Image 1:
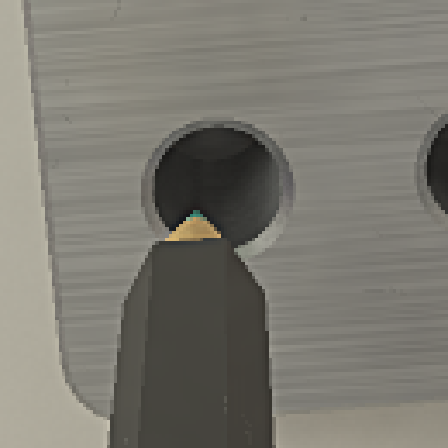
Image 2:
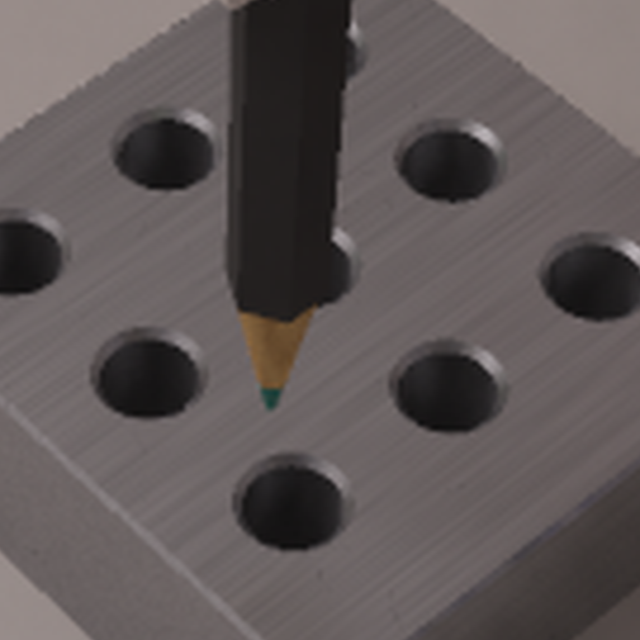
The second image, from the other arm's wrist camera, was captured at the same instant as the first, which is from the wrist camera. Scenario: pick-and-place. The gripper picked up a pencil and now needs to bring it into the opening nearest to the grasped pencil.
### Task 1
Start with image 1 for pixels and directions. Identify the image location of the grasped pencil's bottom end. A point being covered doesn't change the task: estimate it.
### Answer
(196, 218)

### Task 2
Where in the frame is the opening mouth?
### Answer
(217, 192)

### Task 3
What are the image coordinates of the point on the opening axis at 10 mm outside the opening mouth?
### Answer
(219, 226)

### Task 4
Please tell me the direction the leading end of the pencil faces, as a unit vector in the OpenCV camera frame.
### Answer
[0.04, -0.36, 0.93]

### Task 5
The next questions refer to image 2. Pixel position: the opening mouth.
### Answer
(293, 501)

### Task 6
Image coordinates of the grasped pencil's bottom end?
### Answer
(270, 406)

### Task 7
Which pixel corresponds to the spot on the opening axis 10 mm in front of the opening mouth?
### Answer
(298, 447)

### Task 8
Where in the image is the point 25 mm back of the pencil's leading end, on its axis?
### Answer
(278, 247)

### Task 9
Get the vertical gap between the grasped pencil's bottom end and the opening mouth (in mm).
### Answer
15.9

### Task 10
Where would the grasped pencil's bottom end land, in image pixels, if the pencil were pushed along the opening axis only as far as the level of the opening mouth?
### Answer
(264, 495)

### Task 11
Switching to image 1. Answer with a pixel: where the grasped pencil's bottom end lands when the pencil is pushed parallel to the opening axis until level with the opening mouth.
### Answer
(194, 164)

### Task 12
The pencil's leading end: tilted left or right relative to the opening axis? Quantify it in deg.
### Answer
1° right

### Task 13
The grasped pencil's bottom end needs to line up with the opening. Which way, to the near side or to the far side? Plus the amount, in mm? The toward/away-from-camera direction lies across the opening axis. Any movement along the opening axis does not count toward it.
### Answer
2.8 mm to the far side

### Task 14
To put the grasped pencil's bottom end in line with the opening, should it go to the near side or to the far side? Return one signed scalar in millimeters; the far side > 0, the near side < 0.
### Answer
2.8

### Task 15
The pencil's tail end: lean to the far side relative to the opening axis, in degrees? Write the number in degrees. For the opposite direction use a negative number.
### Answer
0

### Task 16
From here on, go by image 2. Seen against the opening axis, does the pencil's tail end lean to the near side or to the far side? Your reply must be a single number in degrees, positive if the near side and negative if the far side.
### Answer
1
